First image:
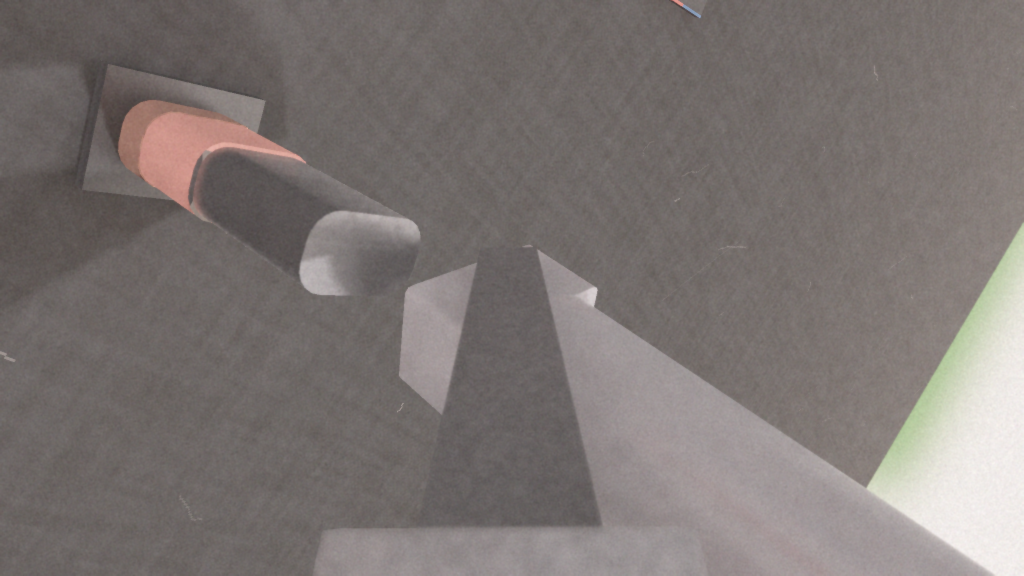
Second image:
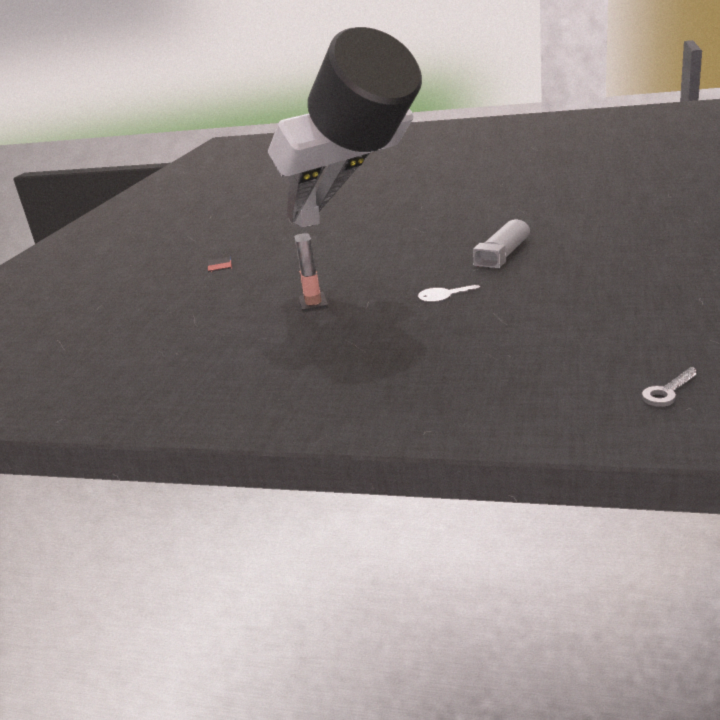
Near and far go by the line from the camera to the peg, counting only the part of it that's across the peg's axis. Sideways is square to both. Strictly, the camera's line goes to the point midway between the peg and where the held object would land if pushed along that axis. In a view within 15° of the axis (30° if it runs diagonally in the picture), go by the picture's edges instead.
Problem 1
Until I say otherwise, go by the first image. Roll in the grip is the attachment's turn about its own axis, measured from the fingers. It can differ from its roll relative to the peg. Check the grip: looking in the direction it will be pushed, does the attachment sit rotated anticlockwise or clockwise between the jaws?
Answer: It sits rotated clockwise between the jaws.

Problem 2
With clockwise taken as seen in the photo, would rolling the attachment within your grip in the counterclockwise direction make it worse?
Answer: No

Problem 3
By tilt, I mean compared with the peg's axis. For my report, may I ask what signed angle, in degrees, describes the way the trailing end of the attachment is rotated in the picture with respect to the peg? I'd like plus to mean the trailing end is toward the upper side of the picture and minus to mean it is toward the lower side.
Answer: -5°

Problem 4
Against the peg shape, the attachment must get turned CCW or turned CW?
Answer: CW

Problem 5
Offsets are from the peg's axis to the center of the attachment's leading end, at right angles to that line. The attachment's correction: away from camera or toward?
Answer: Toward the camera.
